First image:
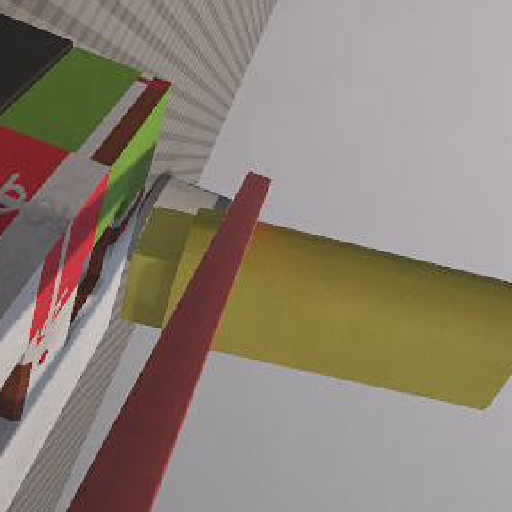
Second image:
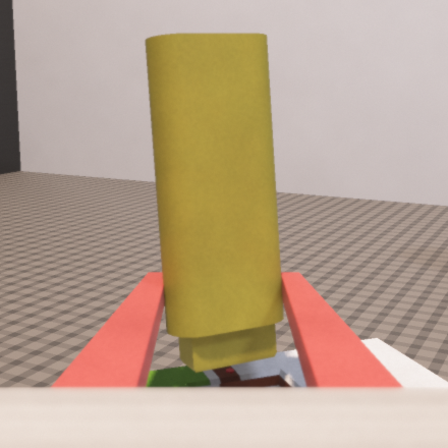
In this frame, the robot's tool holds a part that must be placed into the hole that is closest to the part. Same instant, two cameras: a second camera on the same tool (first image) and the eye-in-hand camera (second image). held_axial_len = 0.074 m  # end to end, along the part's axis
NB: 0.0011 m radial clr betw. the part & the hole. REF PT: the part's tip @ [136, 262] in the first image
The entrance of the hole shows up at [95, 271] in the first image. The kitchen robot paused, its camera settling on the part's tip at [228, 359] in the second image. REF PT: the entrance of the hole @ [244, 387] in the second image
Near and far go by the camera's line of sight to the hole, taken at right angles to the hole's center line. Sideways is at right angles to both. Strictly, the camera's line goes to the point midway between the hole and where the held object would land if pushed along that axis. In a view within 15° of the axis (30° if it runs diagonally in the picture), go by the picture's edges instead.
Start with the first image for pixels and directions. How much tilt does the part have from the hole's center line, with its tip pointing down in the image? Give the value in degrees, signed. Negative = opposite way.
6
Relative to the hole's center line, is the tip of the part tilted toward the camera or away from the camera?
Toward
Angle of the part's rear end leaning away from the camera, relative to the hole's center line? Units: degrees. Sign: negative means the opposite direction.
2
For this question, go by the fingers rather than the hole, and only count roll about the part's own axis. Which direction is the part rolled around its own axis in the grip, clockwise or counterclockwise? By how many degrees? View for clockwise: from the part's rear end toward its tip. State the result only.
23 degrees counterclockwise
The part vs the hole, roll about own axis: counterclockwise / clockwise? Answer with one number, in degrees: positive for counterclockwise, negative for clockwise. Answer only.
3
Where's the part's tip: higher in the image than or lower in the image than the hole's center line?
Higher
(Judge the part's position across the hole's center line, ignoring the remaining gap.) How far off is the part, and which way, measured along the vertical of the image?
3 mm toward the top
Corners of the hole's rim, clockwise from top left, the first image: [123, 204], [103, 280], [67, 340], [86, 260]
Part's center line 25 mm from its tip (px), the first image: [263, 291]
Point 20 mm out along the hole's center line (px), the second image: [245, 305]
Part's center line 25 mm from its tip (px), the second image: [221, 253]
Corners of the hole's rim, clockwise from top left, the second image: [190, 384], [278, 370], [299, 389], [205, 405]
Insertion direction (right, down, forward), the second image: [0.00, 0.98, 0.18]
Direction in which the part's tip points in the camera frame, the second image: [0.07, 0.99, 0.08]
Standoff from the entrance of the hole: 0.006 m
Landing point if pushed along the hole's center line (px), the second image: [228, 385]
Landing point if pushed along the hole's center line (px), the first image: [105, 250]
